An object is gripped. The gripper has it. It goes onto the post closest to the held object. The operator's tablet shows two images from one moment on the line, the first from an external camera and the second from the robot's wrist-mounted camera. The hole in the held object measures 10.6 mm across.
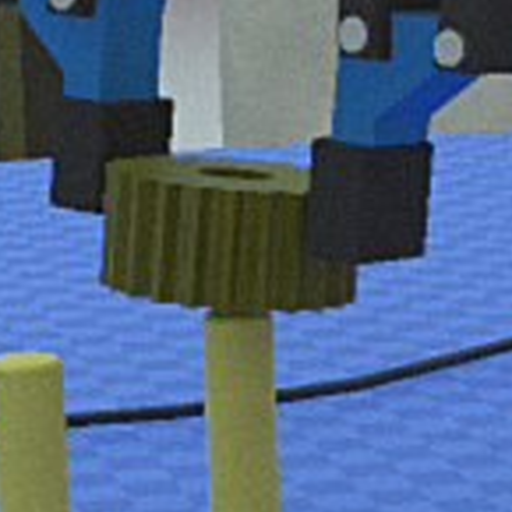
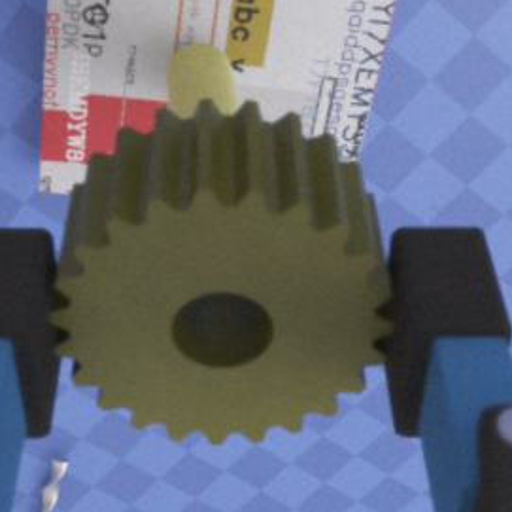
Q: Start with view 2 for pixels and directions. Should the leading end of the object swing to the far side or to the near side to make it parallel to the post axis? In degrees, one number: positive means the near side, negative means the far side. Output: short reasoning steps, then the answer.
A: Leading end at (221, 234)
10 mm back along its center line: (222, 292)
If it were straight, that would be at (228, 286)
The difference has a component of 6.2 px to the far side
At about 7.68 px/mm, that's 6.2 / 7.68 = 0.8 mm
Its rear end leans asin(0.8 / 10) = 5° that way, so its leading end points to the near side
Answer: -5
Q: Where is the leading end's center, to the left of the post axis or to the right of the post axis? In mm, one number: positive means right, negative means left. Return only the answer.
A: 0.4
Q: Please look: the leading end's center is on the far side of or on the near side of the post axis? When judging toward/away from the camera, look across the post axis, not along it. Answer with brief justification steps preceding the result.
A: View 2: leading end at (221, 234), post at (218, 232)
View 1: leading end at (227, 289), post at (237, 312)
Let g be the gap along the axis, d the offset away from view 2's camera, and s the offset to the right in view 2
s ≈ 0.4 mm
In view 2 it looks 0.4 mm out along the axis: 0.54 g + 0.84 d = 0.4
In view 1 it looks 3.1 mm out along the axis: 0.98 g + 0.17 d + 0.11 s = 3.1
Solving: g = 3.4 mm, d = -1.7 mm
Answer: near side
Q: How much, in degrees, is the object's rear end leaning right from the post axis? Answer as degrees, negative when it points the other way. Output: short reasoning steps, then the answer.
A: Leading end at (221, 234)
10 mm back along its center line: (222, 292)
If it were straight, that would be at (228, 286)
The difference has a component of 7.0 px left
At about 9.43 px/mm, that's 7.0 / 9.43 = 0.7 mm
Its rear end leans asin(0.7 / 10) = 4° that way, so its leading end points right
Answer: -4
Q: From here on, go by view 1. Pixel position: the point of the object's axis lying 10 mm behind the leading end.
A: (232, 217)
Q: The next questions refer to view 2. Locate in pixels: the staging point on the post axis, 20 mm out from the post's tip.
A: (231, 338)
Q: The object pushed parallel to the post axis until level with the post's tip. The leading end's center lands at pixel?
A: (219, 218)
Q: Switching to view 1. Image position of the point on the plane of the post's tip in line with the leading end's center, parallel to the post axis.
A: (228, 314)
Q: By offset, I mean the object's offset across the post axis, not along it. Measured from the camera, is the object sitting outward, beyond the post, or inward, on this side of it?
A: Inward
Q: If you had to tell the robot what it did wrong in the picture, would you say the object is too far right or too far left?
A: I'd say it's too far left.
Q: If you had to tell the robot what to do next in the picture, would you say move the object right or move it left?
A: I'd say move it right.
